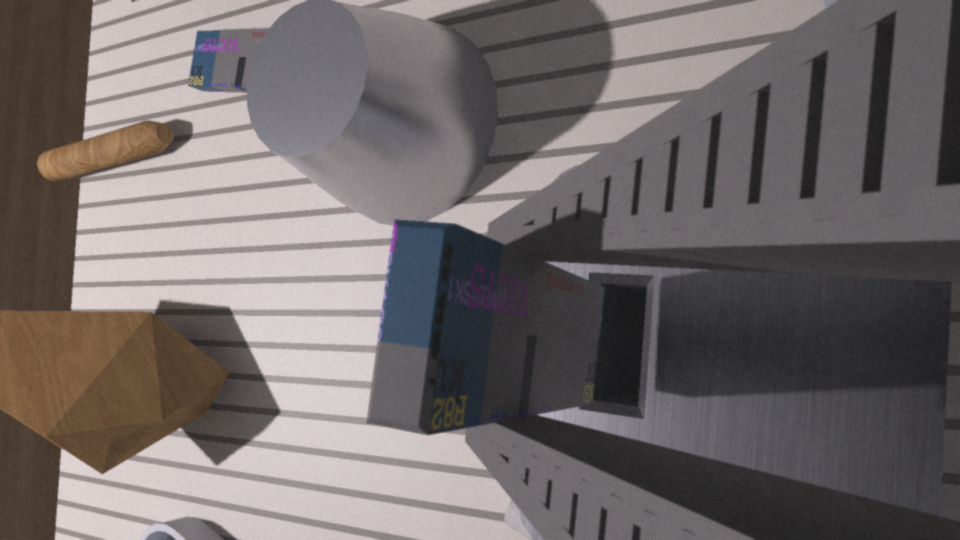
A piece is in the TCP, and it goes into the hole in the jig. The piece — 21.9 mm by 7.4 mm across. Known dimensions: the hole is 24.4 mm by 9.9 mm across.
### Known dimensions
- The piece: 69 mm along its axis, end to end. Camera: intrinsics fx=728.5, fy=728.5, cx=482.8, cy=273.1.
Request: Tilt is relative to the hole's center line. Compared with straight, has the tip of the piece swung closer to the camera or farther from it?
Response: farther
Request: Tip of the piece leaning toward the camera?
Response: No
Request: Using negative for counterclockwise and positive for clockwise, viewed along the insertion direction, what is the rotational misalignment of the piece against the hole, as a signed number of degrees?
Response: +2°
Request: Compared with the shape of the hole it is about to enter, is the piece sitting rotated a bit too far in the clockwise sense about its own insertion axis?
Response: Yes
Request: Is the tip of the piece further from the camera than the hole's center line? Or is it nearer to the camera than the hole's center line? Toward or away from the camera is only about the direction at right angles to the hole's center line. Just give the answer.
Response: Further
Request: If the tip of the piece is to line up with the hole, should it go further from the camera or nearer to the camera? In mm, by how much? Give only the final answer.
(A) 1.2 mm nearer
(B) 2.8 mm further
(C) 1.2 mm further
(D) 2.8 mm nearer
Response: D
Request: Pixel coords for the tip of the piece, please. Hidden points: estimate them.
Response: (580, 343)
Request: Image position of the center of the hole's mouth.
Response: (615, 343)
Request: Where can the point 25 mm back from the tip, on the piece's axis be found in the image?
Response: (539, 338)
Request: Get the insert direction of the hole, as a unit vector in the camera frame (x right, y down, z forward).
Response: [0.49, 0.09, 0.87]
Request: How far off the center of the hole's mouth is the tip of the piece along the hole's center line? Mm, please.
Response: 11.9 mm
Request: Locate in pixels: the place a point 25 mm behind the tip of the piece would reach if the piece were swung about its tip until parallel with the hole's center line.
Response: (522, 342)
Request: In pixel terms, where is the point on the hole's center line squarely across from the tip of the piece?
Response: (594, 343)
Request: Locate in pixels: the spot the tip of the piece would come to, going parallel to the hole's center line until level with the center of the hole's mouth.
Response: (602, 343)
